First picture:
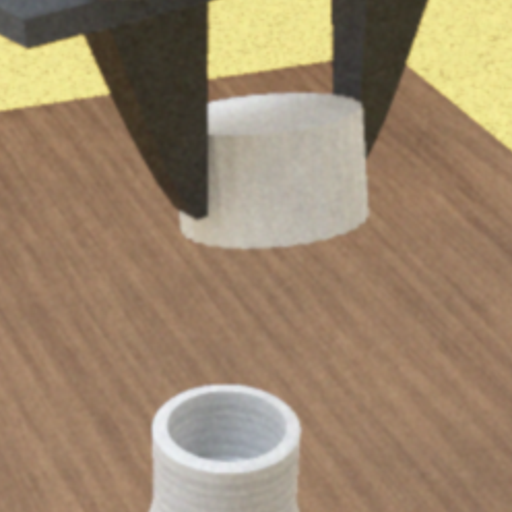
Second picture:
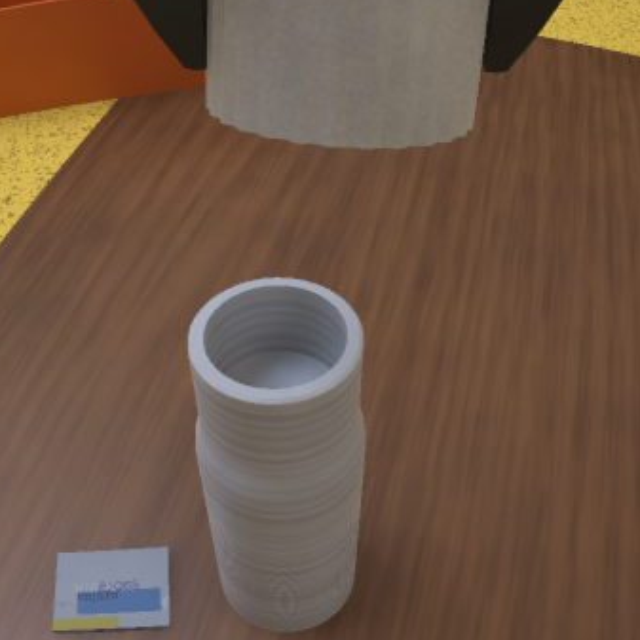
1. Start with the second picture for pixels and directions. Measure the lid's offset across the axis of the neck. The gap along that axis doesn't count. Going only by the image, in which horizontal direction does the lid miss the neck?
Rightward
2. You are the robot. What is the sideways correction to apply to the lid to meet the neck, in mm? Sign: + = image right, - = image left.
-10.9 mm
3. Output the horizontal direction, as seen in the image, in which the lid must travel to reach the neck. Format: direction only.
left
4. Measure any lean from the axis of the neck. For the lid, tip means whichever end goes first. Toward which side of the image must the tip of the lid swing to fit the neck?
Right
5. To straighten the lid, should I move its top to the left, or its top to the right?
Top to the left
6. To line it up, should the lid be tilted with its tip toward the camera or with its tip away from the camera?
Tilt it 14.8° with its tip away from the camera.
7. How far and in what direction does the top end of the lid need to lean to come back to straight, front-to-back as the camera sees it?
14.8° toward the camera
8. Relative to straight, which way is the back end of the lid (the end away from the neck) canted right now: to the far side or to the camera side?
Far side
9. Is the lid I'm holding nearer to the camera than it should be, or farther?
It's nearer than it should be.
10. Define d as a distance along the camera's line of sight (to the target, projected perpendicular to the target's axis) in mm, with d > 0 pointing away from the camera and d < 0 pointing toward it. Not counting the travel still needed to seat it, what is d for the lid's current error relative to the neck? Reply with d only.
-0.8
